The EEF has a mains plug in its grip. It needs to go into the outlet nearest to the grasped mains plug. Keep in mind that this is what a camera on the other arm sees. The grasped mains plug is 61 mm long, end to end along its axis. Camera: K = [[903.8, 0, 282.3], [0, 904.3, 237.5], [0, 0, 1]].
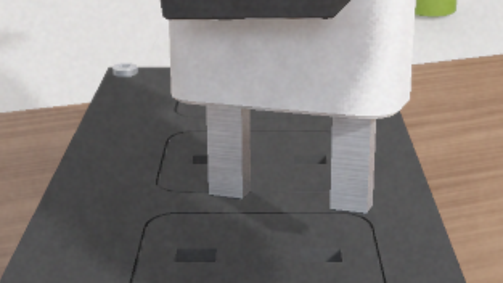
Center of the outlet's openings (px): (258, 255)
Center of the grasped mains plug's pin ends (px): (289, 202)
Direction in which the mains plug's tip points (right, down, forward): [0.00, 0.93, 0.38]
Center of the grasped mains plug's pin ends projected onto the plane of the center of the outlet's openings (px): (288, 251)
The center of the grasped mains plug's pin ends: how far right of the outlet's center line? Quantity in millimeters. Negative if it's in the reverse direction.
5.3
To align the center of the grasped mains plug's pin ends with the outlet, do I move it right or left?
Left
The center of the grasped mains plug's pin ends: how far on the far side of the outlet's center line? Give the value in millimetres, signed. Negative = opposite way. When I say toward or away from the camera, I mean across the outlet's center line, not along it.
1.4
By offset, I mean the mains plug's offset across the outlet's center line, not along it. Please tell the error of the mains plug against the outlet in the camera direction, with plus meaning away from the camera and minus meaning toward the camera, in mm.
+1.4 mm
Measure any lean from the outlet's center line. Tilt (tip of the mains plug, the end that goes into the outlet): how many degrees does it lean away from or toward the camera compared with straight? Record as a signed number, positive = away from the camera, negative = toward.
-6°
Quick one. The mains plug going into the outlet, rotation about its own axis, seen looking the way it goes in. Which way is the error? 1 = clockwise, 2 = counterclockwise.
1
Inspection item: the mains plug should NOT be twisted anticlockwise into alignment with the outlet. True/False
False
